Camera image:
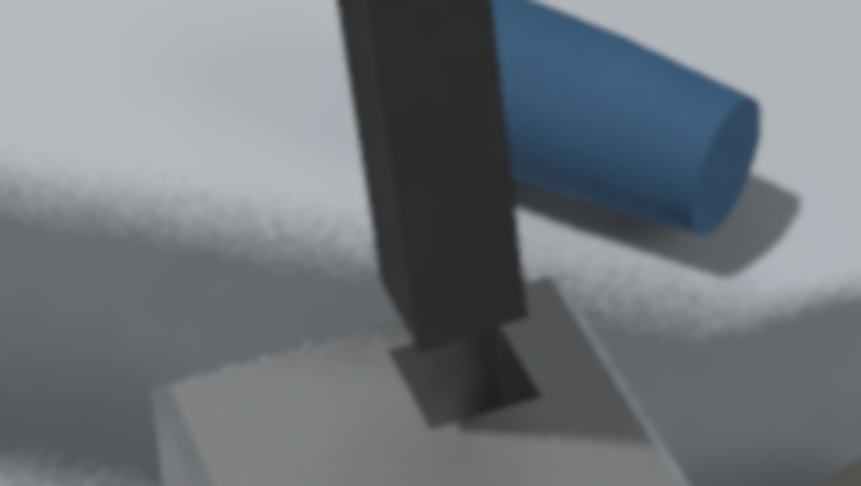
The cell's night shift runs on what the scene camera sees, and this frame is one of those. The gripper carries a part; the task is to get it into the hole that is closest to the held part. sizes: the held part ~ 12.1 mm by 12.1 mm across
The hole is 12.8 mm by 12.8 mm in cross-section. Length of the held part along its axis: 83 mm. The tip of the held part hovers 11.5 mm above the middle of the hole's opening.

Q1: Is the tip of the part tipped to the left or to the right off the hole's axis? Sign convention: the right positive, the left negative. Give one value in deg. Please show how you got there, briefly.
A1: Tip at [453, 299]
30 mm back along its center line: [423, 80]
If it were straight, that would be at [448, 80]
The difference has a component of 25.1 px to the left
At about 10.18 px/mm, that's 25.1 / 10.18 = 2.5 mm
Its top leans asin(2.5 / 30) = 5° that way, so its tip points to the right
Answer: 5
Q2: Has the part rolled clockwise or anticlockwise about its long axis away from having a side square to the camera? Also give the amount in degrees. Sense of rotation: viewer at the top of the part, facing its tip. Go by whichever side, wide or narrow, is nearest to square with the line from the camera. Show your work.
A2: Across its tip, its midline runs from [399, 316] to [506, 281]
Square to the camera, that would run from [396, 306] to [510, 291]
So it's rolled about 16° anticlockwise
Answer: anticlockwise, 16°
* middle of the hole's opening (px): [464, 373]
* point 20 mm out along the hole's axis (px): [461, 237]
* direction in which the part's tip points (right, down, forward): [0.15, 0.77, 0.63]
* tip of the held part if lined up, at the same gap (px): [462, 297]
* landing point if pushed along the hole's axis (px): [455, 375]
